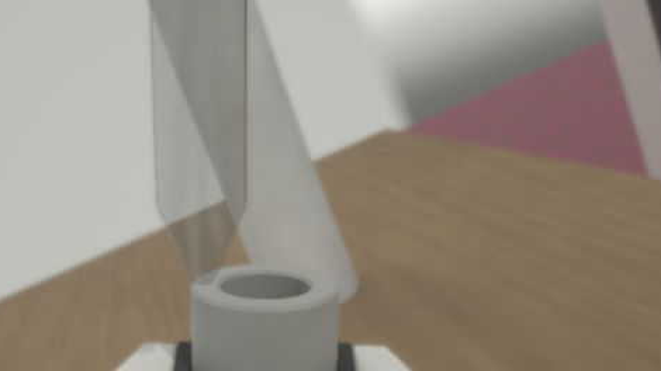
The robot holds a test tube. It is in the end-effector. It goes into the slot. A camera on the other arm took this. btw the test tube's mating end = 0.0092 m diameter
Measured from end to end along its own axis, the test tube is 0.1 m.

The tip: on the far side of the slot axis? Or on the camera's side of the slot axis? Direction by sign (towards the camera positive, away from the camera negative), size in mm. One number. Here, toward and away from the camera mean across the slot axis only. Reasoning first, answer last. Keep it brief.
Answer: Tip at (202, 281), slot at (265, 284)
Gap along the axis ≈ 2.7 mm
Pushed straight in, it lands at (202, 305)
Its miss has a component of 21.2 px towards the camera
Scale that way ≈ 2.88 px/mm
Offset = 21.2 / 2.88 = 7.4 mm
=> 7.4
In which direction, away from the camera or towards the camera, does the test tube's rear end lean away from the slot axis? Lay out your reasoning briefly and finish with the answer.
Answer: Tip at (202, 281)
20 mm back along its center line: (199, 86)
If it were straight, that would be at (200, 84)
The difference has a component of 1.0 px towards the camera
At about 1.02 px/mm, that's 1.0 / 1.02 = 1.0 mm
Its rear end leans asin(1.0 / 20) = 3° that way, so its tip points away from the camera
=> towards
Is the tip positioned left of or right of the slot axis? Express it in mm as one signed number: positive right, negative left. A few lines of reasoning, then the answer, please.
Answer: Tip at (202, 281), slot at (265, 284)
Gap along the axis ≈ 2.7 mm
Pushed straight in, it lands at (202, 305)
Its miss has a component of 62.2 px left
Scale that way ≈ 9.21 px/mm
Offset = 62.2 / 9.21 = 6.8 mm
=> -6.8
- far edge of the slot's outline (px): (263, 271)
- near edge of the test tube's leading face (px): (202, 285)
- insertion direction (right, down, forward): [-0.01, 0.96, 0.30]
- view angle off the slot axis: 72°
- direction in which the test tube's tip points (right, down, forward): [-0.01, 0.94, 0.34]
